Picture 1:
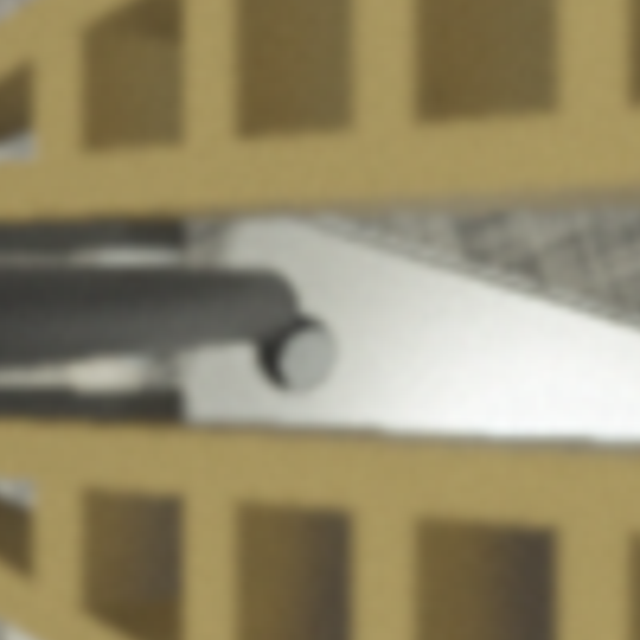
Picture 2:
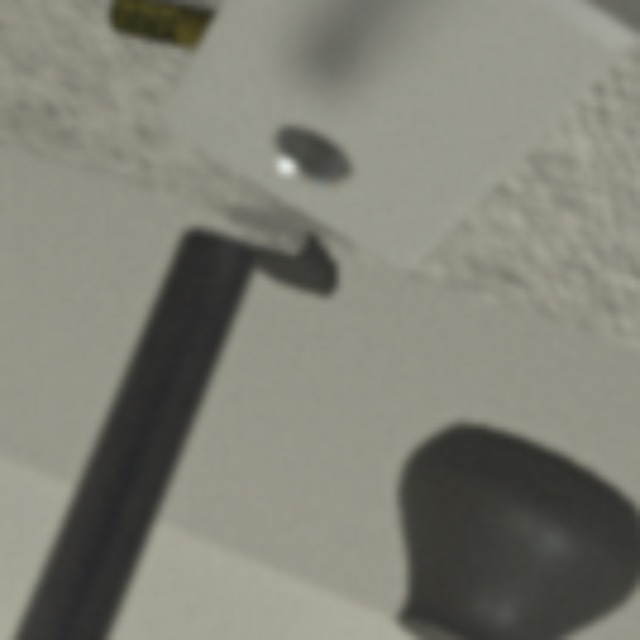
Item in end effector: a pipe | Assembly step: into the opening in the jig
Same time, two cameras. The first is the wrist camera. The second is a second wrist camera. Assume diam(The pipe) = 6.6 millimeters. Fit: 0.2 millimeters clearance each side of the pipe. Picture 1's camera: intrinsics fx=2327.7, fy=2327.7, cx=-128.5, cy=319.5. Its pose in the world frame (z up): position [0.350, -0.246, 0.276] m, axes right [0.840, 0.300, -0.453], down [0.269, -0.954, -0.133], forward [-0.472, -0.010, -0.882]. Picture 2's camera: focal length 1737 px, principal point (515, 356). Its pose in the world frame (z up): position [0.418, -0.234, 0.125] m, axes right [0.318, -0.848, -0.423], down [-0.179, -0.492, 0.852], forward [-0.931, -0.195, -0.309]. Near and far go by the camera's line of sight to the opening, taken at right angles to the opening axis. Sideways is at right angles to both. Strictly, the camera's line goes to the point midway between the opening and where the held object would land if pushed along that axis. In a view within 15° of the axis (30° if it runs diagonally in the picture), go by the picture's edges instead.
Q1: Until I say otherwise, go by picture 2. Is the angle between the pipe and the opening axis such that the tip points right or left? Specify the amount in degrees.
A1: left, 6°

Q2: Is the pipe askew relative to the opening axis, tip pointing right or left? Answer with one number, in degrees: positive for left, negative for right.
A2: 6

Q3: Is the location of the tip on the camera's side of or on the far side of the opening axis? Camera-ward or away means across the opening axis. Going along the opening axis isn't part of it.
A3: far side

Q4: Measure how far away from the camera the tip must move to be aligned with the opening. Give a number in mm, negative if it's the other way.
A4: -2.4

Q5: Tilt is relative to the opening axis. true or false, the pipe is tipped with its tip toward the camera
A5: true
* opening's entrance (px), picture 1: (293, 351)
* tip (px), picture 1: (262, 304)
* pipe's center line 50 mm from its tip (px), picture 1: (104, 311)
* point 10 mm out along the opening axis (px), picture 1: (281, 344)
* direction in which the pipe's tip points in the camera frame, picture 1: [0.36, -0.02, 0.93]
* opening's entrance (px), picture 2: (311, 157)
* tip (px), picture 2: (219, 249)
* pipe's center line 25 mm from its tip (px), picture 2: (103, 537)
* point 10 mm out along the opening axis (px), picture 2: (260, 253)
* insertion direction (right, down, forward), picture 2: [0.35, -0.80, 0.49]
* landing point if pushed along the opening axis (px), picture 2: (272, 154)
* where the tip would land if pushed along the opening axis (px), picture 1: (275, 313)

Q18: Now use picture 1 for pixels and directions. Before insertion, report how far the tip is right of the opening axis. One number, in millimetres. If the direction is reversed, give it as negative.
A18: -1.6
